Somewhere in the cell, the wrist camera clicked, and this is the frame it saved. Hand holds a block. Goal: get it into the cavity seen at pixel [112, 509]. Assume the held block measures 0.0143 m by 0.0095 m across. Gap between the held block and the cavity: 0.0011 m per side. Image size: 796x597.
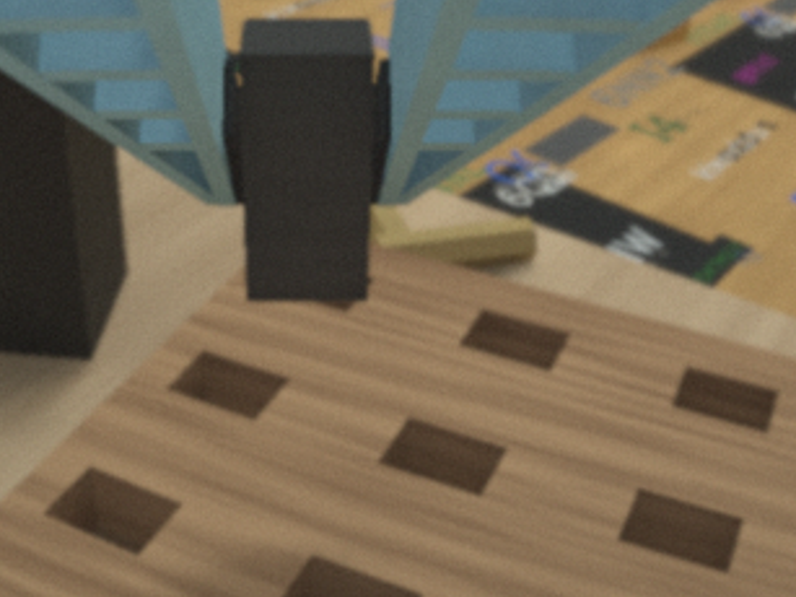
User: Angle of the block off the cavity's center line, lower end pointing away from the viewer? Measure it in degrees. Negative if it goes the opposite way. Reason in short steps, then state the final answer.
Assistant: Lower end at (307, 281)
30 mm back along its center line: (307, 50)
If it were straight, that would be at (307, 50)
The difference has a component of 0.0 px away from the viewer
At about 3.71 px/mm, that's 0.0 / 3.71 = 0.0 mm
Its tail end leans asin(0.0 / 30) = 0° that way
Answer: 0
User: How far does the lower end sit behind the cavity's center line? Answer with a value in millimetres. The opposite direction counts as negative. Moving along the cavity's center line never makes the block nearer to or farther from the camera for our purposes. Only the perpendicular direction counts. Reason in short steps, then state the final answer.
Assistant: Lower end at (307, 281), cavity at (112, 509)
Gap along the axis ≈ 39.6 mm
Pushed straight in, it lands at (307, 513)
Its miss has a component of 17.9 px toward the viewer
Scale that way ≈ 4.97 px/mm
Offset = 17.9 / 4.97 = 3.6 mm
Answer: -3.6
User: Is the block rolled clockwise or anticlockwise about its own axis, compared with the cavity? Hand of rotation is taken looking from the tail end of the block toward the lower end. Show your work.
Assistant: Across its lower end, its midline runs from (251, 281) to (362, 281)
Matched to the cavity, that would run from (258, 267) to (357, 295)
So it's rolled about 28° anticlockwise
Answer: anticlockwise
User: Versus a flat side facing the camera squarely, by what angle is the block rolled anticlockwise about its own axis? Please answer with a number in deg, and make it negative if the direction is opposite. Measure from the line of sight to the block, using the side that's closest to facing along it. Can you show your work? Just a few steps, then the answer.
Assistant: Across its lower end, its midline runs from (251, 281) to (362, 281)
Square to the camera, that would run from (251, 281) to (362, 281)
So it's rolled about 0°
Answer: 0
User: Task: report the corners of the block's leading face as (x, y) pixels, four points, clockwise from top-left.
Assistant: (252, 261), (361, 261), (363, 301), (250, 301)
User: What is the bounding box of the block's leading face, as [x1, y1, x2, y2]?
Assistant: [250, 261, 363, 301]
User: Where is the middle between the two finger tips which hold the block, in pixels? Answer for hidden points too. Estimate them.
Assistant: (307, 172)
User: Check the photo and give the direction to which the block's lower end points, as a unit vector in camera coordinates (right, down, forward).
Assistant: [0.00, 0.86, 0.52]
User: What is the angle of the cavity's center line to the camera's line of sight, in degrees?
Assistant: 46 degrees
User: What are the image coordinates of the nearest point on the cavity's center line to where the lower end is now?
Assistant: (81, 278)
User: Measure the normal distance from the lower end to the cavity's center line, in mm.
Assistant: 27.6 mm
